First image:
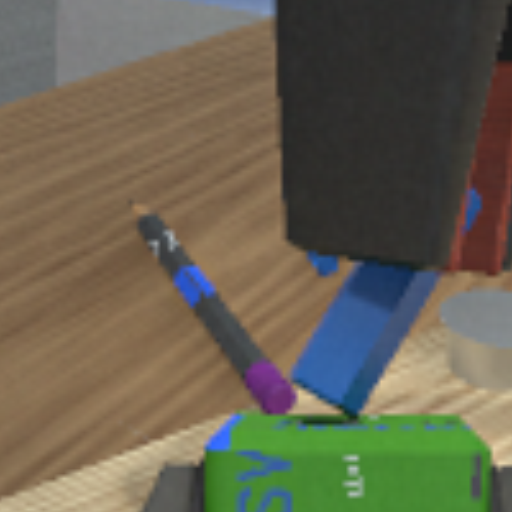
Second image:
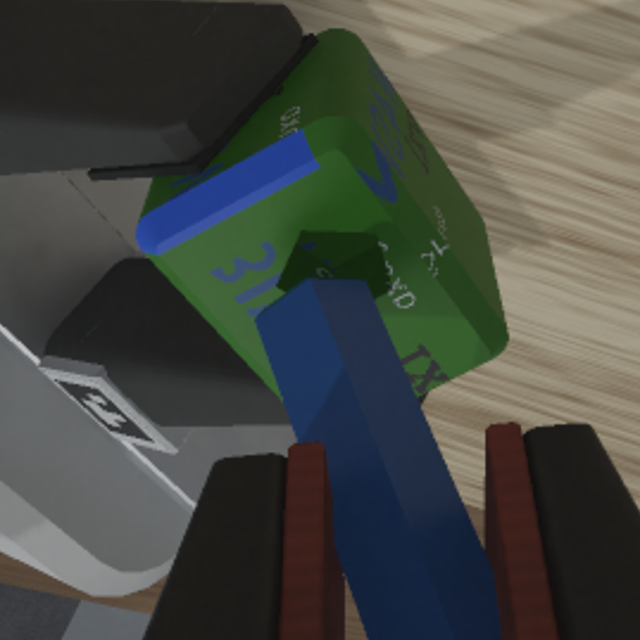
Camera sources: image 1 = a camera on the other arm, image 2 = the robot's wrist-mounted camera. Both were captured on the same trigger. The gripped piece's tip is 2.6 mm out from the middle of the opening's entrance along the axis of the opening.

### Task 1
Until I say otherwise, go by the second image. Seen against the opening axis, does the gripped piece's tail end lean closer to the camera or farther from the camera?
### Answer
Farther
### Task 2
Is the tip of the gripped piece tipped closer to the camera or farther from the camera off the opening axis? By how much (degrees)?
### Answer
Closer, 22.5 deg
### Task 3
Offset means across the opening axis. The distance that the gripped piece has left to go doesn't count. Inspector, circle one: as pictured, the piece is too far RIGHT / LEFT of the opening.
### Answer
Left
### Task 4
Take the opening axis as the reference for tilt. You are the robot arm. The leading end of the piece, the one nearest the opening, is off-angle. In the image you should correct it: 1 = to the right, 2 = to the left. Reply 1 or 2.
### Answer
1
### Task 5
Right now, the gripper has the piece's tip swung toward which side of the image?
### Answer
Left
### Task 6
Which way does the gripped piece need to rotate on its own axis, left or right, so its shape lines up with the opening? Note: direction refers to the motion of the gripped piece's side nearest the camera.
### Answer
Left
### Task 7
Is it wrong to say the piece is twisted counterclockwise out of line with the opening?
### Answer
Yes
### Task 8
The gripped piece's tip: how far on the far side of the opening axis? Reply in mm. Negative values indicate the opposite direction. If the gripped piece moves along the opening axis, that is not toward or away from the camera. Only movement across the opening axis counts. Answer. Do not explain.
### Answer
0.8
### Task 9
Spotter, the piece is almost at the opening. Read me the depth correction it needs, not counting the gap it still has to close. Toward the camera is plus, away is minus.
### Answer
+0.8 mm
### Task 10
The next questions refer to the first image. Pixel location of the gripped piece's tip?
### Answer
[318, 398]
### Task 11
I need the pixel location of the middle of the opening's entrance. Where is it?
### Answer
[323, 420]
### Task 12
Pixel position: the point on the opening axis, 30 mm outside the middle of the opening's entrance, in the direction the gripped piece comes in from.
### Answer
[326, 145]
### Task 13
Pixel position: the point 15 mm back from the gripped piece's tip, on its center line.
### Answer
[389, 279]
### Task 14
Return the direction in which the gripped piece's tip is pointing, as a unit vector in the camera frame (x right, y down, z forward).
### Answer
[-0.51, 0.83, -0.24]
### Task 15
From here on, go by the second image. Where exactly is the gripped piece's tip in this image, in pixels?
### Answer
[308, 301]
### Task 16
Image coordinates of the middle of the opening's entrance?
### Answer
[336, 273]
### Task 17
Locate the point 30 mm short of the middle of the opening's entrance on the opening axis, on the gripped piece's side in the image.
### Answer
[329, 616]
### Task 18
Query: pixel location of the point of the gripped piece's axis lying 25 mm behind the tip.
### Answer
[436, 624]
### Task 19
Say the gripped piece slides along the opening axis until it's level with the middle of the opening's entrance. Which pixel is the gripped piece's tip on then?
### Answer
[309, 281]
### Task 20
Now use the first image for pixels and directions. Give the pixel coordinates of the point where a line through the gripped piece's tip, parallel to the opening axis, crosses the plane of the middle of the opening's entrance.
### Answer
[318, 422]
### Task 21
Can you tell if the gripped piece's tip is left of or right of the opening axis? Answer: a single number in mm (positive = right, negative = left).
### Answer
-0.5
